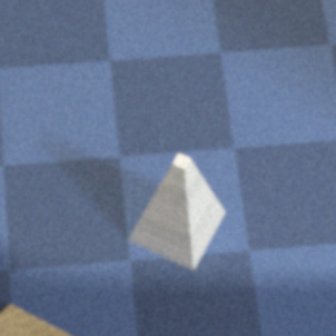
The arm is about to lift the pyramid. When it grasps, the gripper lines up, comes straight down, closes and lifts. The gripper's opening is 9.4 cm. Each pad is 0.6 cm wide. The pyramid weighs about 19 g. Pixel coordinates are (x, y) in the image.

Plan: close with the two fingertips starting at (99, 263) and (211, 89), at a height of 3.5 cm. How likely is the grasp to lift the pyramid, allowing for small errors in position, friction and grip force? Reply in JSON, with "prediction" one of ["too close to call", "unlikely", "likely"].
{"prediction": "too close to call"}
